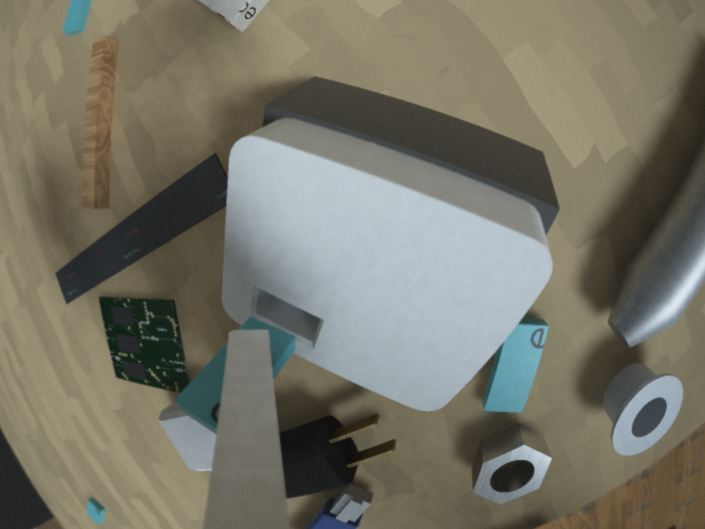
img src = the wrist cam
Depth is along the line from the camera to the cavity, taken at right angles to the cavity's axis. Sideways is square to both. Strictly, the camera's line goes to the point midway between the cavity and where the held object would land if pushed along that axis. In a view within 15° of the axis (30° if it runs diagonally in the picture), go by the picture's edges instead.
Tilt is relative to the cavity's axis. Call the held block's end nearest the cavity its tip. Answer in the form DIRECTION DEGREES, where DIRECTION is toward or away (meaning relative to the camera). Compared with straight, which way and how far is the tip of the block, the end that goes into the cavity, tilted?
toward 5
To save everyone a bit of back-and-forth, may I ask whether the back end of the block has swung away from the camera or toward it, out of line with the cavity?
Away
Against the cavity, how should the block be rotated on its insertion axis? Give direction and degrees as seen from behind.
Clockwise 9°
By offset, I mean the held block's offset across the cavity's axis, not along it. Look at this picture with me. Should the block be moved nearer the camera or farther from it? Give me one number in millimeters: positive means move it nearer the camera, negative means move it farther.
-0.8 mm
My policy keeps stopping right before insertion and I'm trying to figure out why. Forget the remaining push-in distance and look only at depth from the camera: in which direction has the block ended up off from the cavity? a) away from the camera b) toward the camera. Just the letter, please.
b
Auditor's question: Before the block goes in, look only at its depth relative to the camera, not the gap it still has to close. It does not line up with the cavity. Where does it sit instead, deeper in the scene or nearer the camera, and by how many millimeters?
Nearer the camera, 0.8 mm
